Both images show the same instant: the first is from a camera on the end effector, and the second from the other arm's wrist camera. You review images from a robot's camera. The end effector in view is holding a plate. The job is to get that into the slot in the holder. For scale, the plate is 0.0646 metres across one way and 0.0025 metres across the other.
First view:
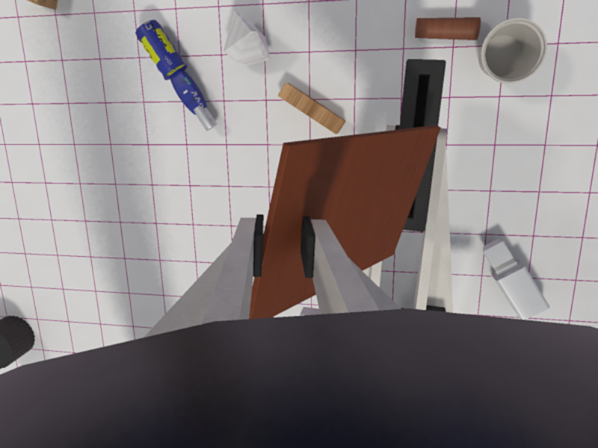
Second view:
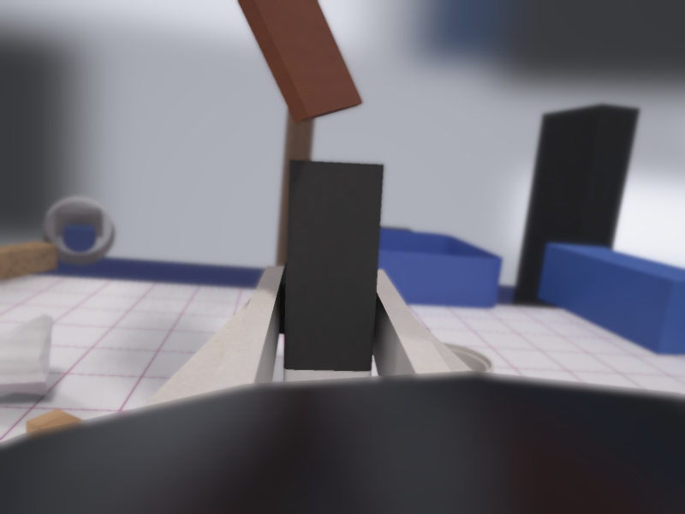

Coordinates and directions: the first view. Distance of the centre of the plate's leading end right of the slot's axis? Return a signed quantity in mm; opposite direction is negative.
-0.1
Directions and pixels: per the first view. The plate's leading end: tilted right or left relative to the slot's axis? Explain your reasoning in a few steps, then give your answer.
Leading end at x=413, y=194
50 mm back along its center line: x=351, y=215
If it were straight, that would be at x=416, y=222
The difference has a component of 65.6 px left
At about 2.79 px/mm, that's 65.6 / 2.79 = 23.5 mm
Its back end leans asin(23.5 / 50) = 28° that way, so its leading end points right
=> right
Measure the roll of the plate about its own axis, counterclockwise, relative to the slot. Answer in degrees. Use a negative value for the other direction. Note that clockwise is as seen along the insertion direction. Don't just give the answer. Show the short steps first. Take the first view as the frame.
Across its leading end, its midline runs from x=391, y=253 to x=438, y=126
Matched to the slot, that would run from x=406, y=259 to x=421, y=123
So it's rolled about 15° clockwise
=> -15
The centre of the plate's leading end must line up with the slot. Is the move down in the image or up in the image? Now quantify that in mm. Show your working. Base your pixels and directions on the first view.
Leading end at x=413, y=194, slot at x=416, y=149
Gap along the axis ≈ 10.7 mm
Pushed straight in, it lands at x=413, y=189
Its miss has a component of 40.9 px down in the image
Scale that way ≈ 2.11 px/mm
Offset = 40.9 / 2.11 = 19.4 mm
=> up, 19.4 mm
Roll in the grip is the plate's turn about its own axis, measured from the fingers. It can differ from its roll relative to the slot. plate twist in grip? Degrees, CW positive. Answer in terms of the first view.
+13°
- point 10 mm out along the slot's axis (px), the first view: x=416, y=151
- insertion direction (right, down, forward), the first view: [0.22, -0.26, 0.94]
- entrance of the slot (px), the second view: x=330, y=161
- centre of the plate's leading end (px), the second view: x=338, y=110
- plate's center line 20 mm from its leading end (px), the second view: x=297, y=19
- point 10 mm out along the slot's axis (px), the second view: x=331, y=120
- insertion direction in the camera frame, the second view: [-0.05, 0.98, 0.18]
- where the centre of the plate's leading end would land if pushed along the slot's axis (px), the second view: x=336, y=161
